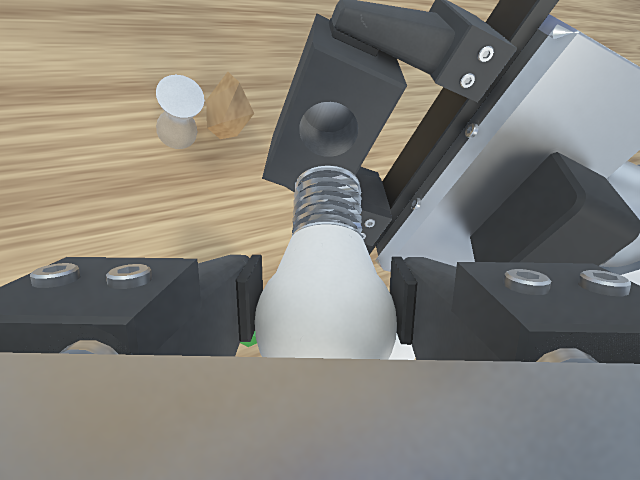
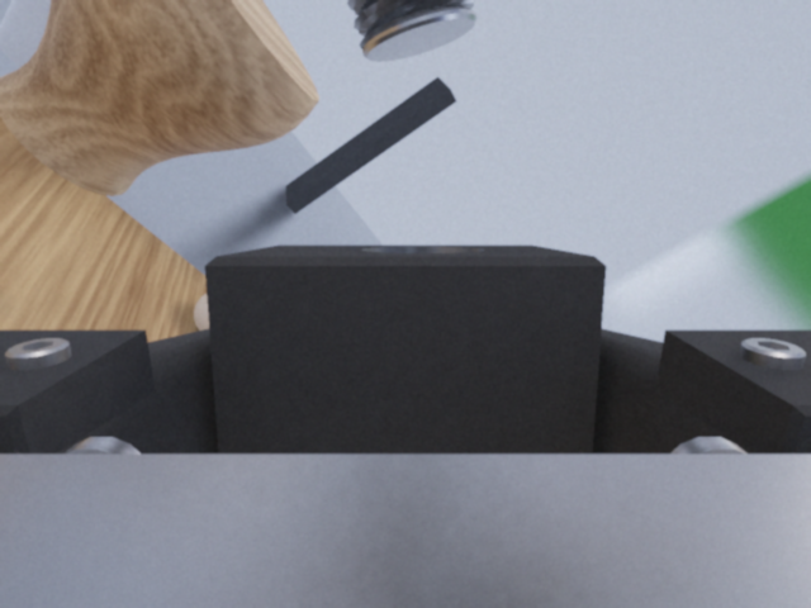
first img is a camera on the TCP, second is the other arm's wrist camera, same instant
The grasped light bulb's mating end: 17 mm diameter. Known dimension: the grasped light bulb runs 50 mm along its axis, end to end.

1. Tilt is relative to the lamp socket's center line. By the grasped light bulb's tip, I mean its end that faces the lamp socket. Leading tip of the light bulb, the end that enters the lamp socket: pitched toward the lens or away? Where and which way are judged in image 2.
Away
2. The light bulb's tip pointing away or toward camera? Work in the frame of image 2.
away
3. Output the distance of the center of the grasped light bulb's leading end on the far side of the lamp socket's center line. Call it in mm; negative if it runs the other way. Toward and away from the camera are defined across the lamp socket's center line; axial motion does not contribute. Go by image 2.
0
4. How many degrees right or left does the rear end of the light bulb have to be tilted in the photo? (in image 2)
15° right.
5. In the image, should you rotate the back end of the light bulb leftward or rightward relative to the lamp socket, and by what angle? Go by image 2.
Rightward, 15°
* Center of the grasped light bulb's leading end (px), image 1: [327, 185]
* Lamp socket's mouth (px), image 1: [328, 130]
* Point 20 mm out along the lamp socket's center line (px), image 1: [328, 165]
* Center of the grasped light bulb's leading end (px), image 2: [420, 41]
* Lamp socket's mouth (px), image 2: [422, 249]
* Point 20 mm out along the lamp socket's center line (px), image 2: [423, 108]
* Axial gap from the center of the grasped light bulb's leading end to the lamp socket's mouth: 29 mm
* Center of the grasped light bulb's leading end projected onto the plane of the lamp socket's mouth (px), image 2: [419, 249]
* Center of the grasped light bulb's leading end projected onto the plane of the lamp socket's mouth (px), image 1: [328, 132]
